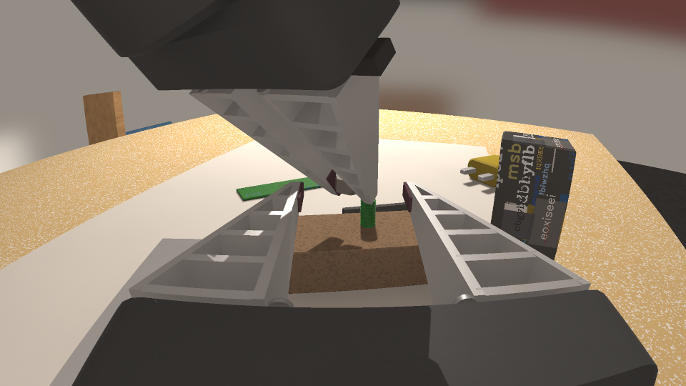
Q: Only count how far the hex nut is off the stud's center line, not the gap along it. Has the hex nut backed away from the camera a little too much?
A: No

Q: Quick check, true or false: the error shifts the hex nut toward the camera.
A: True

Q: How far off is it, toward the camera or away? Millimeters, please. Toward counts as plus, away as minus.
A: +5.0 mm

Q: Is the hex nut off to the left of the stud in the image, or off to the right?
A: It's off to the left.

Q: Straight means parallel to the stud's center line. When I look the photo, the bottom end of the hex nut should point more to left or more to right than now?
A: right
